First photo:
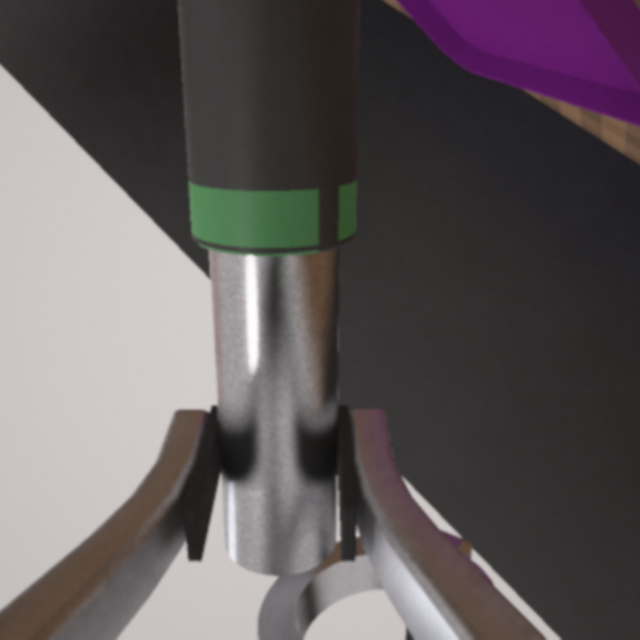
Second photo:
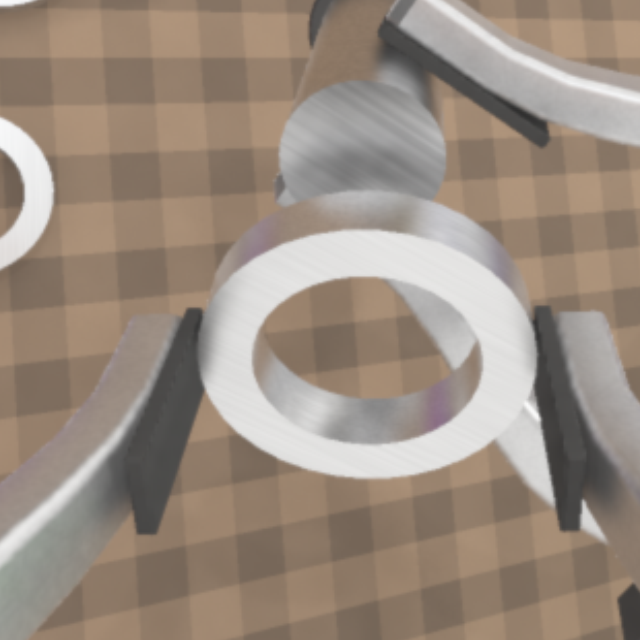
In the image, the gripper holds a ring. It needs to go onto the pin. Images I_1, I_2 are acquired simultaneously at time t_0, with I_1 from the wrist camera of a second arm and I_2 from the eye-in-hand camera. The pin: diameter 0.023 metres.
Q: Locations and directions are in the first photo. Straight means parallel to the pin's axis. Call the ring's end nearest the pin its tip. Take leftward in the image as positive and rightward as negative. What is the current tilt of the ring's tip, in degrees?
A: 7.7°
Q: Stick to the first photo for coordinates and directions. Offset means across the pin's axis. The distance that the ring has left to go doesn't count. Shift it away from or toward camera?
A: Away
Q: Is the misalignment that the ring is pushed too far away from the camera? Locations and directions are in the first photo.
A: No
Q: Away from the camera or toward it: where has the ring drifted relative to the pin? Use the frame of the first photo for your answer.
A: Toward it
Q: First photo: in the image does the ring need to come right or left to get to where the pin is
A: left
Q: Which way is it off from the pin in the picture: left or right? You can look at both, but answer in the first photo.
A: Right
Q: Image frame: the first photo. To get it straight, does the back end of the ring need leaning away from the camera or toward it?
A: Away from the camera
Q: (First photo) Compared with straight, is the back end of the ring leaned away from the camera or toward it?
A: Toward the camera
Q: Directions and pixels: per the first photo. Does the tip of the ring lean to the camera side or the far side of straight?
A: It leans to the far side, by 4.9°.
